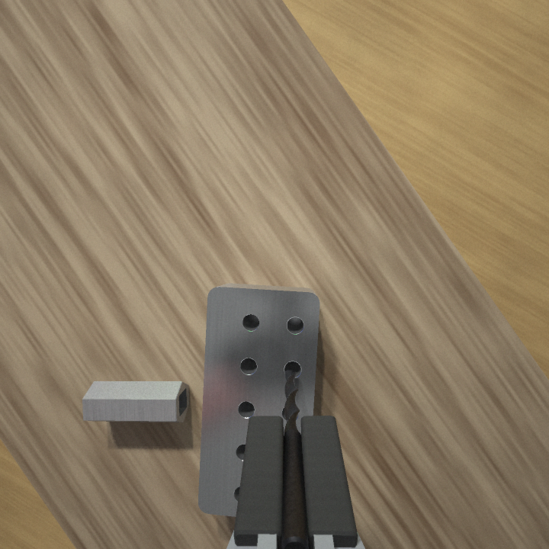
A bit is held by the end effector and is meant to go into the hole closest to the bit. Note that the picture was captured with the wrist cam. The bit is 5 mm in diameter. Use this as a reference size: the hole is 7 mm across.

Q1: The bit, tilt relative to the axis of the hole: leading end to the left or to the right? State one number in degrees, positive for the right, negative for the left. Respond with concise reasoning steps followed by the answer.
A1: Leading end at [291, 372]
50 mm back along its center line: [293, 467]
If it were straight, that would be at [289, 445]
The difference has a component of 3.8 px to the right
At about 4.07 px/mm, that's 3.8 / 4.07 = 0.9 mm
Its tail end leans asin(0.9 / 50) = 1° that way, so its leading end points to the left
Answer: -1

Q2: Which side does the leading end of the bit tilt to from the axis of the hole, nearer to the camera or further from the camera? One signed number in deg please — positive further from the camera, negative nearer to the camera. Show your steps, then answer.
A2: Leading end at [291, 372]
50 mm back along its center line: [293, 467]
If it were straight, that would be at [289, 445]
The difference has a component of 23.1 px further from the camera
At about 3.96 px/mm, that's 23.1 / 3.96 = 5.8 mm
Its tail end leans asin(5.8 / 50) = 7° that way, so its leading end points nearer to the camera
Answer: -7
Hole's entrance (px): [292, 369]
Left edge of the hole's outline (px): [284, 369]
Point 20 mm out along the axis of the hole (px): [292, 389]
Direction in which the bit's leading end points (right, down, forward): [0.04, -0.15, 0.99]
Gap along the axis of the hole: 2.5 mm
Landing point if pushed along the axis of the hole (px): [291, 370]
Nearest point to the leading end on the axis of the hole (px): [292, 371]
